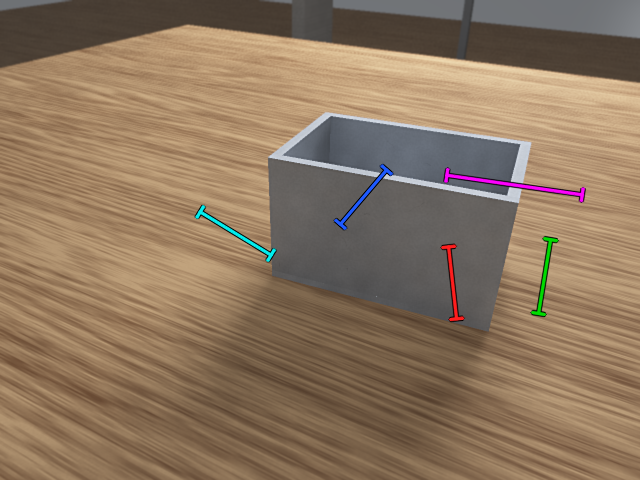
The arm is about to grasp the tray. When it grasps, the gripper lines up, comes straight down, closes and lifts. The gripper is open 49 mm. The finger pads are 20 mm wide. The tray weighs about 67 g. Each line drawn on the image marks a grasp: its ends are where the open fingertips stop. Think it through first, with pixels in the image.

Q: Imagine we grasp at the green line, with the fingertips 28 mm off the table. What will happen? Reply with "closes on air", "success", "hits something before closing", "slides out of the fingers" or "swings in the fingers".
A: Open fingertips: [538, 313] and [550, 239]
Way in: clear.
Between the pads: nothing. They close 4 mm to the side of it.
Answer: closes on air
